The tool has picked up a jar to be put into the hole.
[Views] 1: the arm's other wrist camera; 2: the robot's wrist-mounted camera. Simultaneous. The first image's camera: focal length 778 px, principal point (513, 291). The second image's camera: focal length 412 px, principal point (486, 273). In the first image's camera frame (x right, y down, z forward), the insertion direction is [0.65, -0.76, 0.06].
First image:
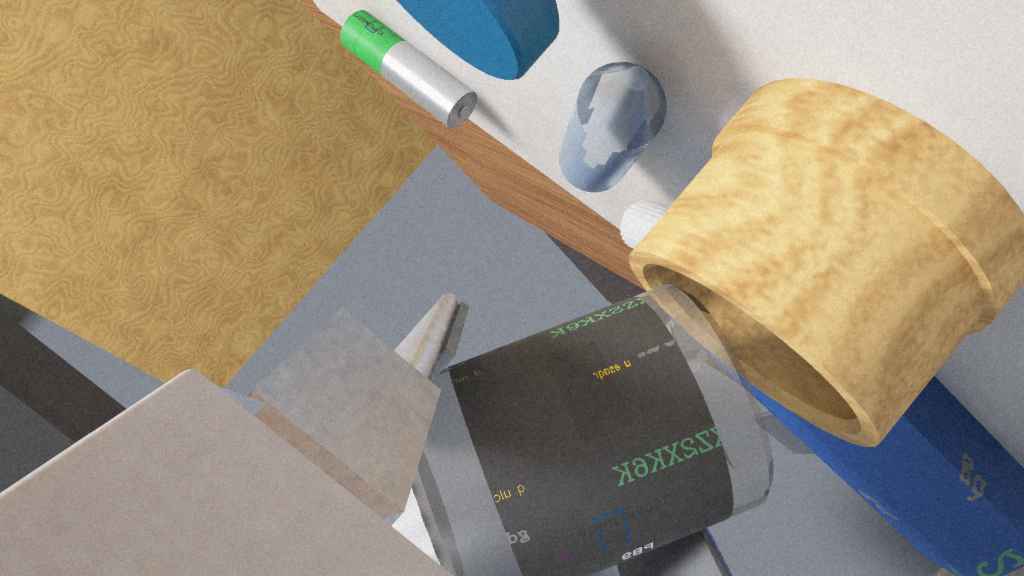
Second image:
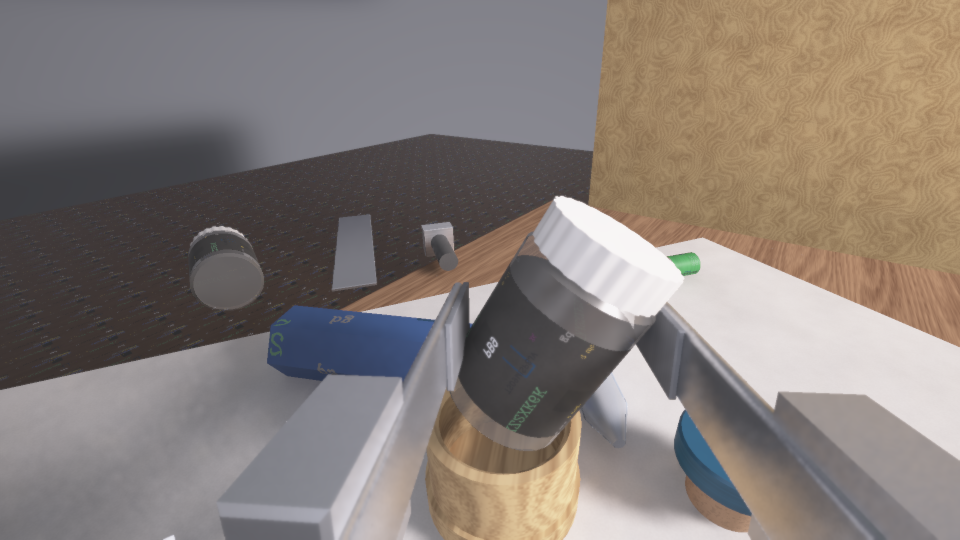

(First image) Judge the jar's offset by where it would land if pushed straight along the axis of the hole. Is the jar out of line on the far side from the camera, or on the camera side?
On the camera side, 2.0 mm.

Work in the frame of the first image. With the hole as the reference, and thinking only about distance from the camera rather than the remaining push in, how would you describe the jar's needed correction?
Further from the camera

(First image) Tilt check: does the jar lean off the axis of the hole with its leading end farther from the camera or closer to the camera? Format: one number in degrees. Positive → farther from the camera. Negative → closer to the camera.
+10

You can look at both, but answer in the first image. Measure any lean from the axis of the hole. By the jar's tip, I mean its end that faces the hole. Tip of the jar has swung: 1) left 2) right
2

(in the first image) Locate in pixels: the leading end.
(716, 389)

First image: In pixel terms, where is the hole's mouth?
(744, 348)

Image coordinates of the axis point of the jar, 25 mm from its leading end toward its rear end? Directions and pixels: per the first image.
(598, 435)

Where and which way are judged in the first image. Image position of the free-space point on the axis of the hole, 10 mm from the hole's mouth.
(712, 386)

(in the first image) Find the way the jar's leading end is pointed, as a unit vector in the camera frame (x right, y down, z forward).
[0.93, -0.35, 0.08]

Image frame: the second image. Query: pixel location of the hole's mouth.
(501, 413)

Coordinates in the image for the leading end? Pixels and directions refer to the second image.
(501, 397)

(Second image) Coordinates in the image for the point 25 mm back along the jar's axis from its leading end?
(536, 348)

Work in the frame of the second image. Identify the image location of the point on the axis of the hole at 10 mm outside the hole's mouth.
(501, 393)

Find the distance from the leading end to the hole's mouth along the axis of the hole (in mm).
10.2

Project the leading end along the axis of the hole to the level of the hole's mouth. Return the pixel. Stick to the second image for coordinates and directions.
(501, 418)

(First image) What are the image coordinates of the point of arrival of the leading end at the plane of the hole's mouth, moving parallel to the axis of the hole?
(749, 349)
